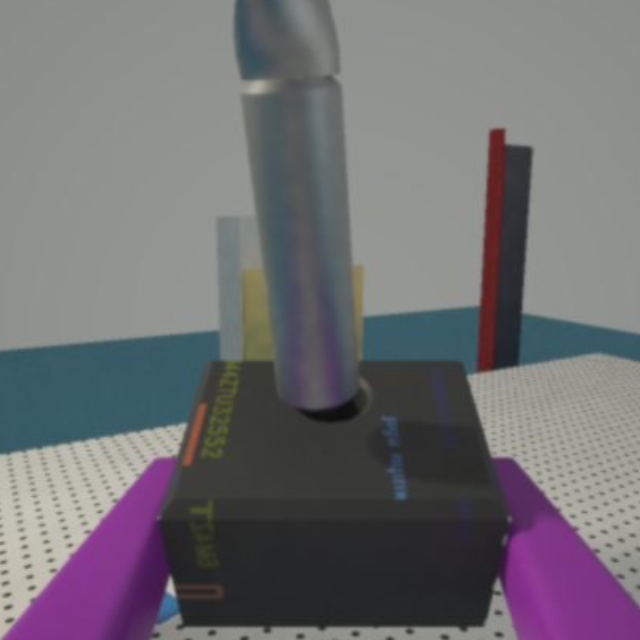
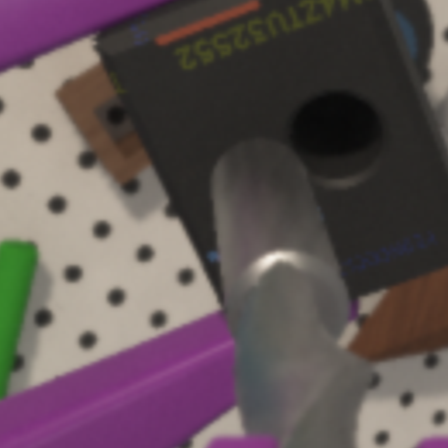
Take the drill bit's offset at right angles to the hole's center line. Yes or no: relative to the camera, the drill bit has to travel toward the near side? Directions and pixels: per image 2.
Yes

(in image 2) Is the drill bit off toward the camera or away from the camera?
away from the camera

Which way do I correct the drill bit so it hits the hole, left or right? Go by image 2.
right

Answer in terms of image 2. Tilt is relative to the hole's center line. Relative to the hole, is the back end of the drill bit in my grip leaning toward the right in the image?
Yes

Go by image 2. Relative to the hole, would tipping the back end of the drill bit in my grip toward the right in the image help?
No

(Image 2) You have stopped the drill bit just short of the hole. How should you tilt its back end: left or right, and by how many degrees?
Left, 5.7°

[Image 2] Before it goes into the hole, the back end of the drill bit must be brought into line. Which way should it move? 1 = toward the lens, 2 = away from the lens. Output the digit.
2
